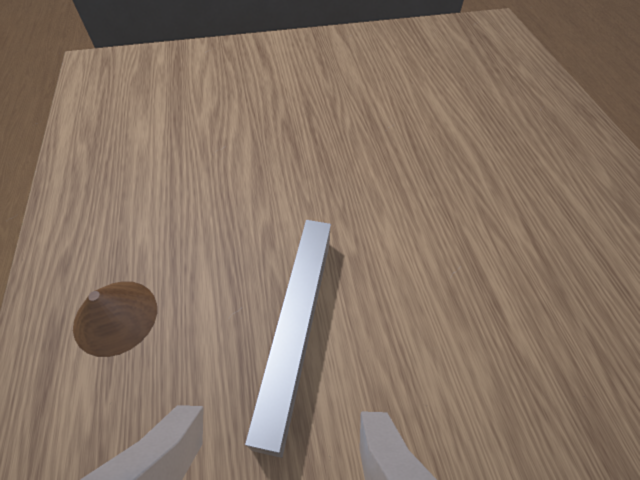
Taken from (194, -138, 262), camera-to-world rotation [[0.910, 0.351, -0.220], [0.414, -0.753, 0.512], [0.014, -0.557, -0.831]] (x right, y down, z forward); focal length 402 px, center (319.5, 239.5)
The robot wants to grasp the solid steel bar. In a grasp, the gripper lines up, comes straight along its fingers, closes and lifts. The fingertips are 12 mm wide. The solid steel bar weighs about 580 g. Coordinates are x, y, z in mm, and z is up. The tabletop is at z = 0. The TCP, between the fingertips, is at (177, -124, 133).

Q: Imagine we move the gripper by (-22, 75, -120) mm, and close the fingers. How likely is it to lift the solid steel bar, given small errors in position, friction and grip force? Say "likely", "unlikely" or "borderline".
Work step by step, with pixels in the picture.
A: Open fingertips: (281, 327) and (352, 329)
Their height above the table: 14 mm
Way in: a finger hits the solid steel bar at (272, 344).
Answer: unlikely

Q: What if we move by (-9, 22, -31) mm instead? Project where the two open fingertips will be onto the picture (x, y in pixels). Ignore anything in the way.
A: (232, 373) and (350, 377)

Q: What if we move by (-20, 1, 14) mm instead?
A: (132, 379) and (299, 384)

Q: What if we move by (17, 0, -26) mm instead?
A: (264, 462) and (400, 467)

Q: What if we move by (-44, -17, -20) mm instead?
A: (77, 427) and (213, 432)

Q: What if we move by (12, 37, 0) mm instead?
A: (295, 330) and (433, 335)

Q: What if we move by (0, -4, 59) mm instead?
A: (109, 386) and (386, 396)

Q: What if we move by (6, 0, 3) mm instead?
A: (217, 433) and (380, 438)
